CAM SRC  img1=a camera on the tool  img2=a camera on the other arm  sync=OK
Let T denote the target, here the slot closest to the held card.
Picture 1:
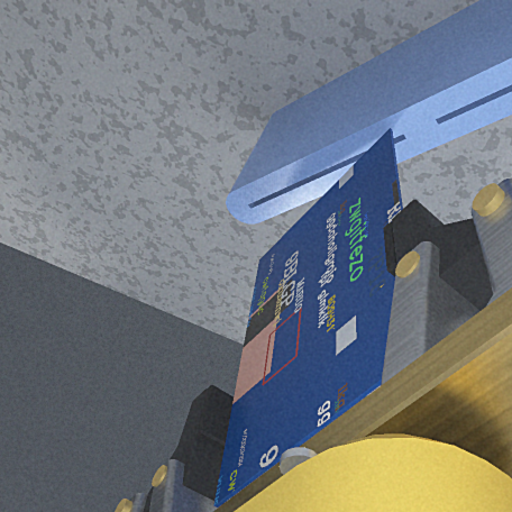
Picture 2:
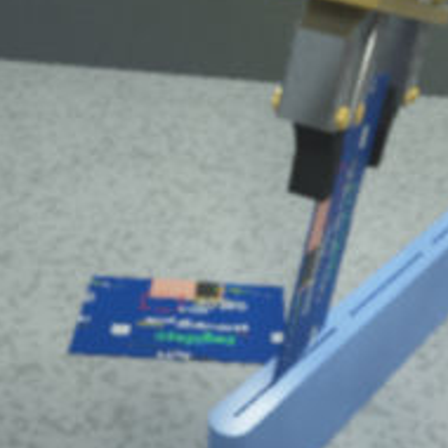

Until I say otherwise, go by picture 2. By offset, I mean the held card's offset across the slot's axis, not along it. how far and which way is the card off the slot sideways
2.8 mm right

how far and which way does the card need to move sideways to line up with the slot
2.8 mm left

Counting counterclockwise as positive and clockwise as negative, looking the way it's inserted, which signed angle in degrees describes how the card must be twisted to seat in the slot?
-14.5°

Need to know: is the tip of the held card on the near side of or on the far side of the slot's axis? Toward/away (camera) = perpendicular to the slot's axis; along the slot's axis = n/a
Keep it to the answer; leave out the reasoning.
near side

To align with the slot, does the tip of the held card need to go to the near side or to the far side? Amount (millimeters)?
1.5 mm to the far side

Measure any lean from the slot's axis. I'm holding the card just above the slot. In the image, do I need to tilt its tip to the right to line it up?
Yes

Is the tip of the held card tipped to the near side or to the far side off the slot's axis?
near side
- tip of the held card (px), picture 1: (321, 199)
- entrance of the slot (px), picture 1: (320, 174)
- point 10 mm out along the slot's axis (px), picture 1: (311, 196)
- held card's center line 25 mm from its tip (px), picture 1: (318, 248)
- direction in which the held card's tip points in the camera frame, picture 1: [0.00, -0.64, 0.76]
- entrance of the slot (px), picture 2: (289, 368)
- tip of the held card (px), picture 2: (300, 354)
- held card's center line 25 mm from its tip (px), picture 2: (319, 278)
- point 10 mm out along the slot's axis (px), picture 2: (292, 343)
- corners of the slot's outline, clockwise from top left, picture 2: (234, 413), (332, 328), (336, 330), (238, 416)
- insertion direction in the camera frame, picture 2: [-0.08, 0.87, 0.49]
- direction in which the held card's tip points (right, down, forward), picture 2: [-0.22, 0.94, 0.26]
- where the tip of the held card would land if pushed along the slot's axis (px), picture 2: (297, 373)
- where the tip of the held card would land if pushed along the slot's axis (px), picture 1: (327, 182)

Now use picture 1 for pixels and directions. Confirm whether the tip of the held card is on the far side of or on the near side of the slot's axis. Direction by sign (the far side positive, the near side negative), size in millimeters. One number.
1.8

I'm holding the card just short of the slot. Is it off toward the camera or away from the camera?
It's off away from the camera.

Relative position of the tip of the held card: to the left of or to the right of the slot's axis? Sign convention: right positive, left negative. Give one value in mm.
2.7

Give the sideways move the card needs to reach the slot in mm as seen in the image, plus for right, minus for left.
-2.7 mm
